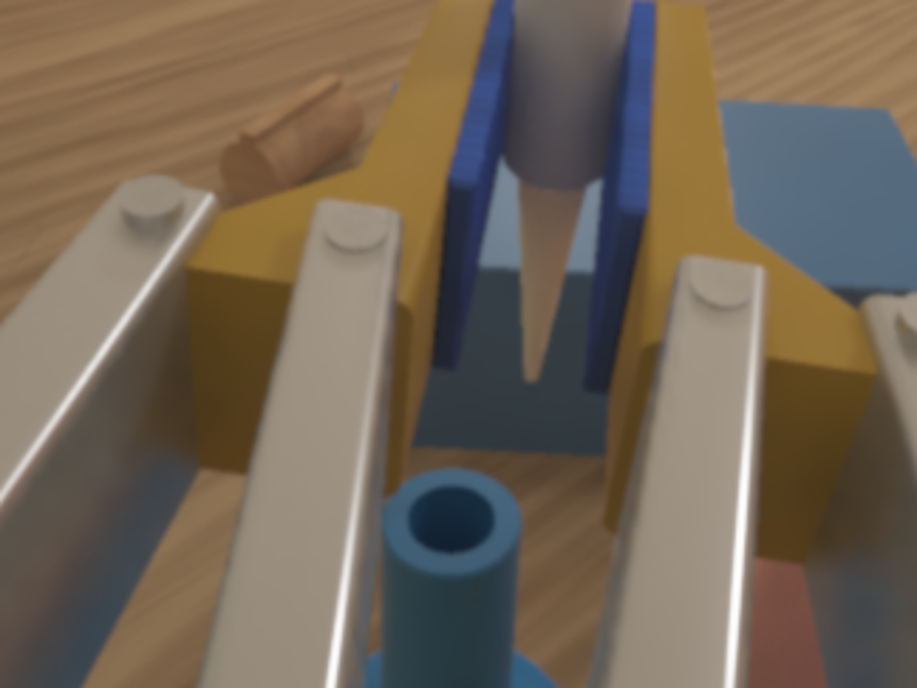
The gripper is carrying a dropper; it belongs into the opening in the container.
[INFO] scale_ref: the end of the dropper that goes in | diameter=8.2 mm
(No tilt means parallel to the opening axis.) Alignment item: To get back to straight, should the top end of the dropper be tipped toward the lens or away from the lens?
The top end should be tipped 7° away from the lens.

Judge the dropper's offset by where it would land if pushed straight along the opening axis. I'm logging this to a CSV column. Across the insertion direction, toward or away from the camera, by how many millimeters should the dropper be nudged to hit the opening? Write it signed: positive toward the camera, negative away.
8.3

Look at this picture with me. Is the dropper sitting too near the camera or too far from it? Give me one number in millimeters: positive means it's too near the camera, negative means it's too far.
-8.3 mm

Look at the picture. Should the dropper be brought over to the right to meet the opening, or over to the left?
left

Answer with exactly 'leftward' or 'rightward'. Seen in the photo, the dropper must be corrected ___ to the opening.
leftward

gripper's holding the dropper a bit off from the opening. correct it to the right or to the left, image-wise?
to the left

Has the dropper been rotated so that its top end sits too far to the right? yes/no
yes
